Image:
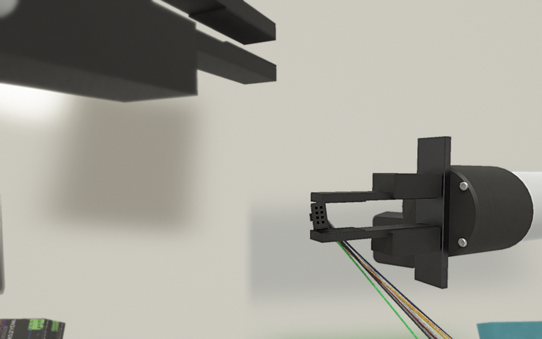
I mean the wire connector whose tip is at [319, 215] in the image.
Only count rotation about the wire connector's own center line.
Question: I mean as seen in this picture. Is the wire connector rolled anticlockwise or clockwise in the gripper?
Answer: Anticlockwise

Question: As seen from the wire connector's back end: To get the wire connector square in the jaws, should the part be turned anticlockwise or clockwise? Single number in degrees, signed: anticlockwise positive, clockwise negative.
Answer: 8
